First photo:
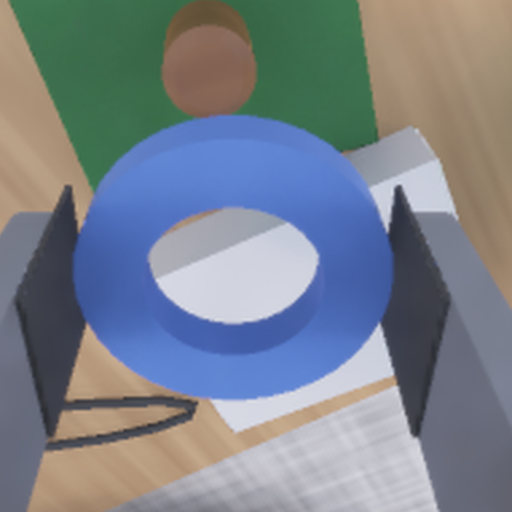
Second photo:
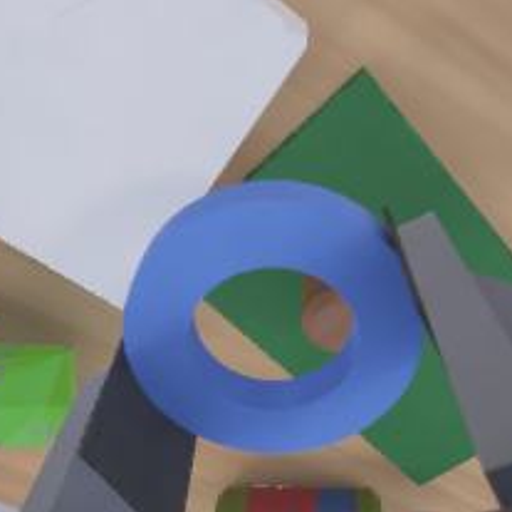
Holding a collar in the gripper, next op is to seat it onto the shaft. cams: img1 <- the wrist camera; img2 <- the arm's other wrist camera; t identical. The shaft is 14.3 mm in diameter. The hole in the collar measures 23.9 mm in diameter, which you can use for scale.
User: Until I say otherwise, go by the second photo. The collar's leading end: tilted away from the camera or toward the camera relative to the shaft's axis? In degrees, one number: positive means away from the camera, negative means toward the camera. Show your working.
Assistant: If it were straight, the collar would be seen about 33° from end-on
It's seen about 32° from end-on
Its back end leans 33 - 32 = 1° toward the camera, so its leading end points away from the camera
Final answer: 1
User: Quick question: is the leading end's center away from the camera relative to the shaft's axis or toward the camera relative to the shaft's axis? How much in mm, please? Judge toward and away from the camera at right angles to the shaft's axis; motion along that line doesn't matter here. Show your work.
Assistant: The second photo: leading end at [274, 316], shaft at [339, 327]
The first photo: leading end at [233, 256], shaft at [209, 78]
Let g be the gap along the axis, d the offset away from the second photo's camera, and s the offset to the right in the second photo
s ≈ -10.9 mm
In the second photo it looks -2.1 mm out along the axis: 0.56 g + 0.82 d + 0.07 s = -2.1
In the first photo it looks 24.1 mm out along the axis: 0.32 g - 0.82 d - 0.47 s = 24.1
Solving: g = 20.0 mm, d = -15.3 mm
Final answer: Toward, 15.3 mm
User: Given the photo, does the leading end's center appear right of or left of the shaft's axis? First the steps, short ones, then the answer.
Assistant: Leading end at [274, 316], shaft at [339, 327]
Gap along the axis ≈ 20.0 mm
Pushed straight on, it lands at [280, 253]
Its miss has a component of 59.8 px left
Scale that way ≈ 5.51 px/mm
Offset = 59.8 / 5.51 = 10.9 mm
Final answer: Left
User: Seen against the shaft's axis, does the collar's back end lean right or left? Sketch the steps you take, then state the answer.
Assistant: Leading end at [274, 316]
10 mm back along its center line: [273, 355]
If it were straight, that would be at [270, 357]
The difference has a component of 3.3 px right
At about 7.34 px/mm, that's 3.3 / 7.34 = 0.4 mm
Its back end leans asin(0.4 / 10) = 2° that way, so its leading end points left
Final answer: Right
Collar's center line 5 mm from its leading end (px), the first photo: [233, 277]
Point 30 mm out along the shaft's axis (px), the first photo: [215, 167]
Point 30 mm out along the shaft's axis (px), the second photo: [345, 440]
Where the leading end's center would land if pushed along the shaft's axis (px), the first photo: [227, 190]
